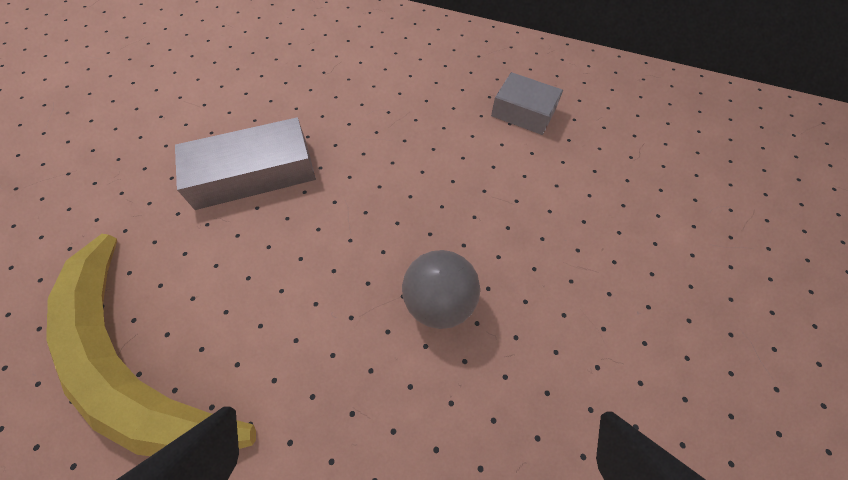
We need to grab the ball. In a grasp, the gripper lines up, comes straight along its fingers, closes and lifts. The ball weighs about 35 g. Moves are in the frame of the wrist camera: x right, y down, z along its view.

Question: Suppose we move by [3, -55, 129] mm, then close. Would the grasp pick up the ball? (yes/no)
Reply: no

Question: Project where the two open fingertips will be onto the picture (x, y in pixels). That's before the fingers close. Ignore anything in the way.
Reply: [343, 233] and [507, 236]

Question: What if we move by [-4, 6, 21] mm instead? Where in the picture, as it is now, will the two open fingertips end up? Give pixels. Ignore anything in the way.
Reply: [256, 420] and [558, 424]

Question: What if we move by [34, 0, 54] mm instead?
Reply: [384, 367] and [623, 370]

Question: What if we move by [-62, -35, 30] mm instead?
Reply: [98, 287] and [380, 291]

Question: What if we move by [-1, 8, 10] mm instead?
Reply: [249, 444] and [580, 448]

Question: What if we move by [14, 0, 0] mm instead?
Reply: [288, 432] and [648, 437]

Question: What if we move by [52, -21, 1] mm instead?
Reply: [429, 351] and [786, 357]

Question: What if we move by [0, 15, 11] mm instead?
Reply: [256, 464] and [582, 468]
